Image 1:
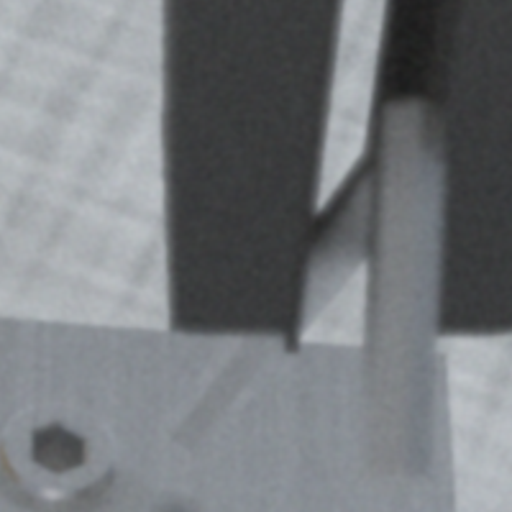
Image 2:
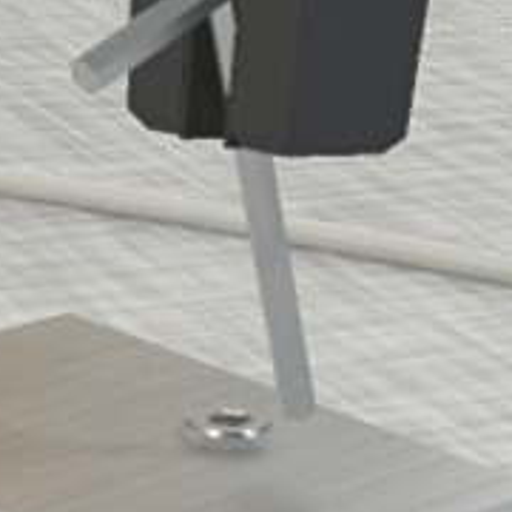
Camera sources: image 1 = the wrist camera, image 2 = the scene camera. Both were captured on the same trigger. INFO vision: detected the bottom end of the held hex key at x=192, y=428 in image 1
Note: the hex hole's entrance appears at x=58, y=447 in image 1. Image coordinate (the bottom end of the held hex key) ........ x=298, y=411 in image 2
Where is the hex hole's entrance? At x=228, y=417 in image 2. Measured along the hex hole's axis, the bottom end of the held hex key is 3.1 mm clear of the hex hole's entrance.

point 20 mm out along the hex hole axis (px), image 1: x=89, y=233
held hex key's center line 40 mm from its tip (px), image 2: x=230, y=29
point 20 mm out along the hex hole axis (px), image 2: x=239, y=203
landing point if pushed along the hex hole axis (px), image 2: x=297, y=444
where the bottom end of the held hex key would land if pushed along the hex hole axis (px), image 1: x=186, y=457
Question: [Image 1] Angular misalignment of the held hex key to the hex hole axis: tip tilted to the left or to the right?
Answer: left
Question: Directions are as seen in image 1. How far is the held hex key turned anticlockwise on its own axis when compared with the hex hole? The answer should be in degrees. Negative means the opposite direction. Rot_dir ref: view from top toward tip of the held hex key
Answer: 1
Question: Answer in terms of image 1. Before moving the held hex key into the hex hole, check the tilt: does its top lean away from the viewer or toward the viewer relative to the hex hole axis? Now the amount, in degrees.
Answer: toward, 21 degrees
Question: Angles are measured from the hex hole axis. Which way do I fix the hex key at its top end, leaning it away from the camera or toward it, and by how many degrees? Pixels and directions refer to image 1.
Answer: Away from the camera, 21°
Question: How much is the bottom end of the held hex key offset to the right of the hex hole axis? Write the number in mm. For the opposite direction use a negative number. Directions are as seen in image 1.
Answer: 8
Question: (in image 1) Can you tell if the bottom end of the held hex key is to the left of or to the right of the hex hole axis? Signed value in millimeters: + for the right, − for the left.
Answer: 8
